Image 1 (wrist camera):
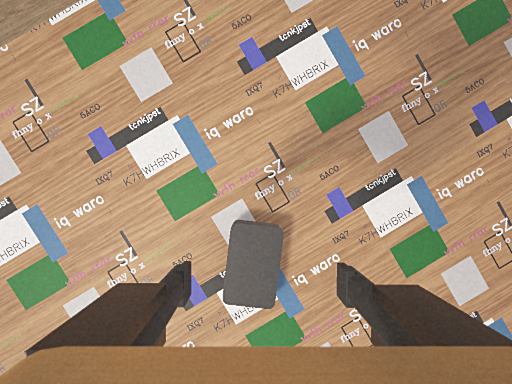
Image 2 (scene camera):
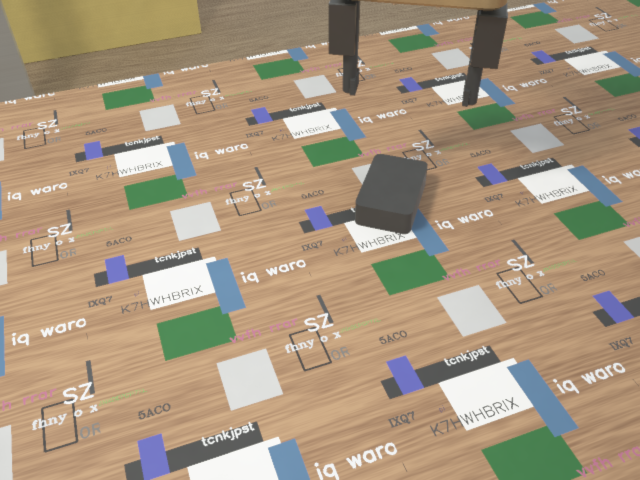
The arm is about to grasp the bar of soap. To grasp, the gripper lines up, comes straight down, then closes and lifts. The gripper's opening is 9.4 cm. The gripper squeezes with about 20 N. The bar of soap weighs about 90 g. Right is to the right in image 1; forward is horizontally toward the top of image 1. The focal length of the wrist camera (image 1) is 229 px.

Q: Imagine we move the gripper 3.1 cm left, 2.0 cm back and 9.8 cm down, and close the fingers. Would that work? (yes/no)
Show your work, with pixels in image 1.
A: Open fingertips: (186, 259) and (273, 260)
Their height above the table: 1.1 cm
Way in: a finger hits the bar of soap at (275, 254).
Answer: no
